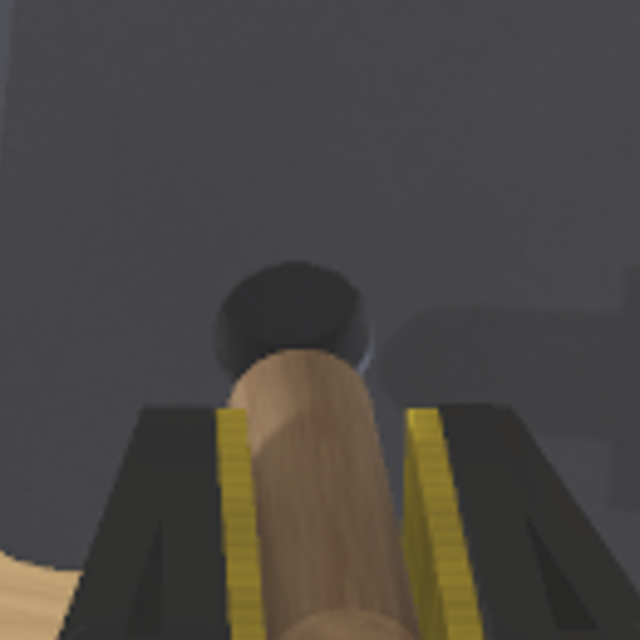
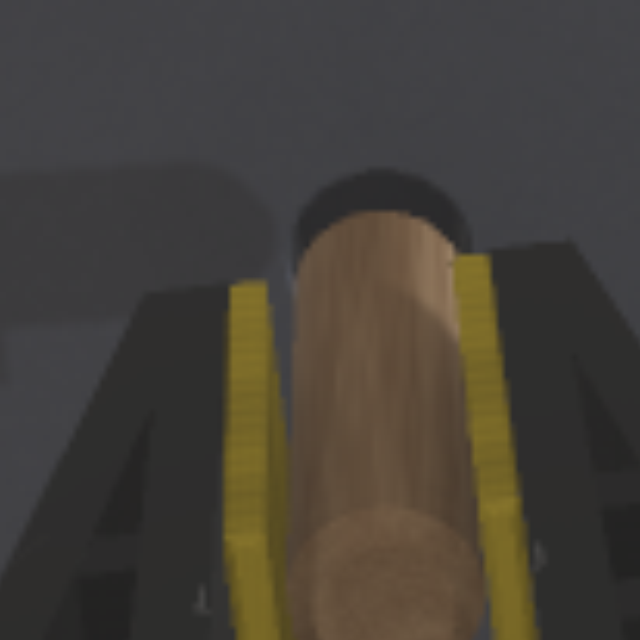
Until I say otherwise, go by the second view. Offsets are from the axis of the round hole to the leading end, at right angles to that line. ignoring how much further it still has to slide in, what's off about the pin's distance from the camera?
it's too close
